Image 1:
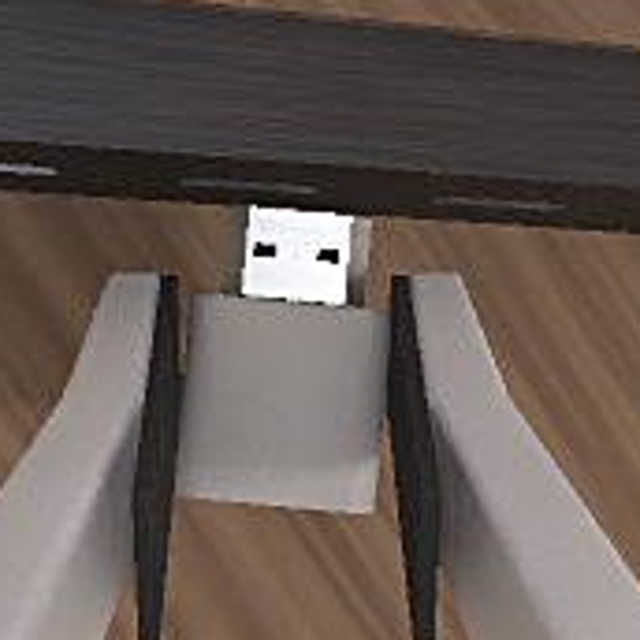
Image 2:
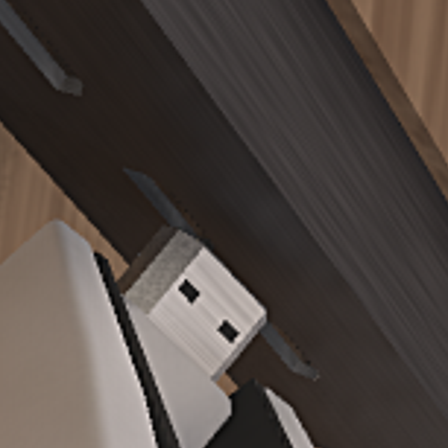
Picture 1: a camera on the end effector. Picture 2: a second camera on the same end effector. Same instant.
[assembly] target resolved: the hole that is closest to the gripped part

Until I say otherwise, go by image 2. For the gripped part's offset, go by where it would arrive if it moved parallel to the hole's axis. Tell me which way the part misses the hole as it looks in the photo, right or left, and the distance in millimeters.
Right, 6.9 millimeters
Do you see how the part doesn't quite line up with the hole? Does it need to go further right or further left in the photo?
It needs to go further left.
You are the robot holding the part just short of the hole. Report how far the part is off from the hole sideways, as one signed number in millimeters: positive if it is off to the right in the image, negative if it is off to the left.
+6.9 mm
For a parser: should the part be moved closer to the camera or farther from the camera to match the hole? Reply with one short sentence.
It should be moved farther from the camera.
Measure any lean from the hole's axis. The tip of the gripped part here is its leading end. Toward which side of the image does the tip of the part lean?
Right
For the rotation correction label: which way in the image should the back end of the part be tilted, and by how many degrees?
Right, 5°
